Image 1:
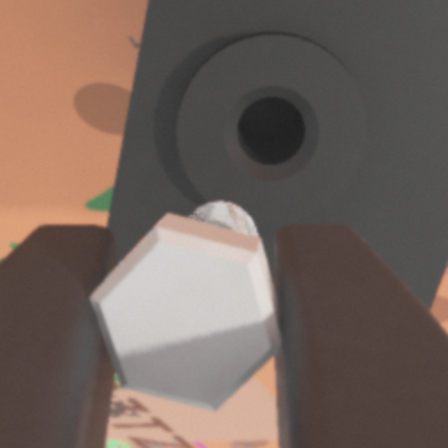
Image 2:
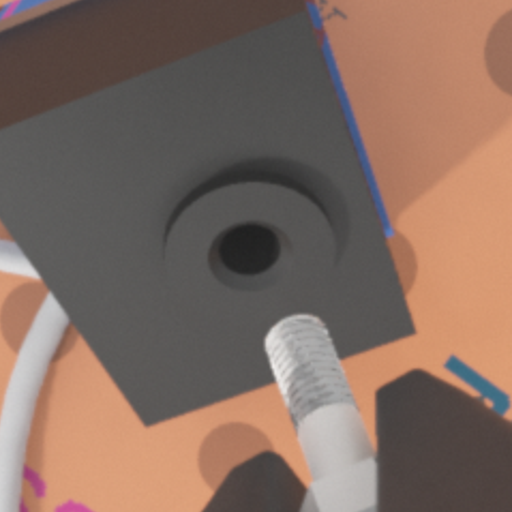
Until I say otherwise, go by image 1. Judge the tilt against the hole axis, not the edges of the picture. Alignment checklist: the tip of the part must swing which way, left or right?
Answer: left
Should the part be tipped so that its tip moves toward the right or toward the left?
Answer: Its tip should move toward the left.
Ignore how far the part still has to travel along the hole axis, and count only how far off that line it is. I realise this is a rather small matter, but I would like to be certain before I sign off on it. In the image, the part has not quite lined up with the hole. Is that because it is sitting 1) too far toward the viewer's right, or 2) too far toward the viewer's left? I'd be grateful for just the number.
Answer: 2
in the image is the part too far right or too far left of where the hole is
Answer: too far left
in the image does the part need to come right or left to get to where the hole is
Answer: right
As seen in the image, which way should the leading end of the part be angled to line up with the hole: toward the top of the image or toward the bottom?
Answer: top
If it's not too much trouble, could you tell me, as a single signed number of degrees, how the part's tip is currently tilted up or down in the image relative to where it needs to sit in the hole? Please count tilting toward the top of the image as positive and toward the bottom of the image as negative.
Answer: -9°
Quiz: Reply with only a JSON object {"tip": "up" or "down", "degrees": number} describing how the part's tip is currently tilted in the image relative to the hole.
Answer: {"tip": "down", "degrees": 9}
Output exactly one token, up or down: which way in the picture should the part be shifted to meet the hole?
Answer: up
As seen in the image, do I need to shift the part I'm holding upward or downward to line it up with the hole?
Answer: upward
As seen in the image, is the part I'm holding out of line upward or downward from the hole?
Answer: downward
